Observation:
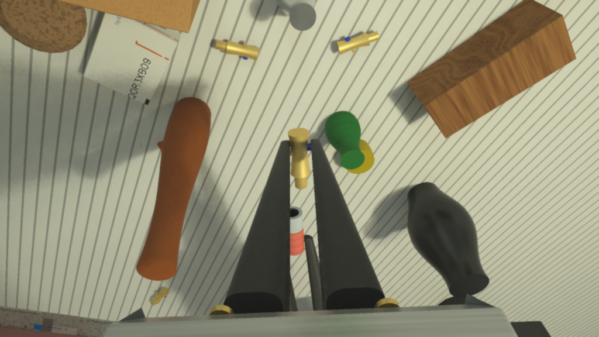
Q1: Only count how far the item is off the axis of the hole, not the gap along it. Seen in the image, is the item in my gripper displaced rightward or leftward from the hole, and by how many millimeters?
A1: Rightward, 5.5 mm
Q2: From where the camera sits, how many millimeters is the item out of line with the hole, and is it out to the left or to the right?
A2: 5.5 mm, to the right
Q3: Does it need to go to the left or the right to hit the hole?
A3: left
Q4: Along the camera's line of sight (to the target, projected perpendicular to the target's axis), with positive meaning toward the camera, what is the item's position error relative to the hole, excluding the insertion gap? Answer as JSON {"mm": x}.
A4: {"mm": -9.3}
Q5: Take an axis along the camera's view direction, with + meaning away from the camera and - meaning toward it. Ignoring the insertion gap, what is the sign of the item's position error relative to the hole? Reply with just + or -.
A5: +
